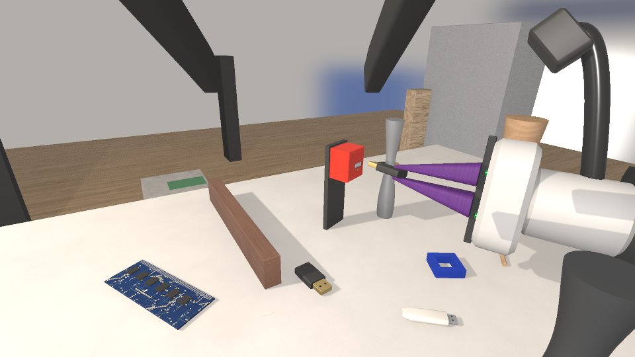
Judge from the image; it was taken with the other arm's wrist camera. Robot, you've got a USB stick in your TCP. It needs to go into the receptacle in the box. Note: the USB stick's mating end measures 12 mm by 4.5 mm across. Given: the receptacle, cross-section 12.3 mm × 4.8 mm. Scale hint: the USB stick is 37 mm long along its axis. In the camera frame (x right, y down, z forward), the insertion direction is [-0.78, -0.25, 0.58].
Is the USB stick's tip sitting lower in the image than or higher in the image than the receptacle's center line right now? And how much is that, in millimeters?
5 mm higher

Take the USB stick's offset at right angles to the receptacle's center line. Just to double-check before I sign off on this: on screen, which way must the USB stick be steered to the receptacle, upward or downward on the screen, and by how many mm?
Downward, 5 mm

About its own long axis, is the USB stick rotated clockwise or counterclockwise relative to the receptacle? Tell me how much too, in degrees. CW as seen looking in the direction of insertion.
Unclear from this view: probably between 37° clockwise and 2° counterclockwise. I'd look again from closer, or from another side.

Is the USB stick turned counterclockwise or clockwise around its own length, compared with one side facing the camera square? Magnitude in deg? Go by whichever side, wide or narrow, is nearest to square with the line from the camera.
Unclear from this view: somewhere between 4° counterclockwise and 44° counterclockwise. I'd look again from closer, or from another side.

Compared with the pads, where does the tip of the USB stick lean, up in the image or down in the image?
Up

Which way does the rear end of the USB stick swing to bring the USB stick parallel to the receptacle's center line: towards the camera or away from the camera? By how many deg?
10° away

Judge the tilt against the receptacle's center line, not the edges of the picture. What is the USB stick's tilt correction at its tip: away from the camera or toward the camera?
The tip needs 10° toward the camera.

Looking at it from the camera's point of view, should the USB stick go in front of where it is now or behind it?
behind

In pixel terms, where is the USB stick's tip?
(371, 163)

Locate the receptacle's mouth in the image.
(358, 164)

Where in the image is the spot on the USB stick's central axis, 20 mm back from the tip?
(387, 169)

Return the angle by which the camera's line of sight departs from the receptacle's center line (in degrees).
61

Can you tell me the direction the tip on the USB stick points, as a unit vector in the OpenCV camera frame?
[-0.65, -0.30, 0.70]

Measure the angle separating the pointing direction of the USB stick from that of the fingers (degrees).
17

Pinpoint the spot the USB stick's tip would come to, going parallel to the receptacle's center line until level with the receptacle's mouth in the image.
(357, 159)
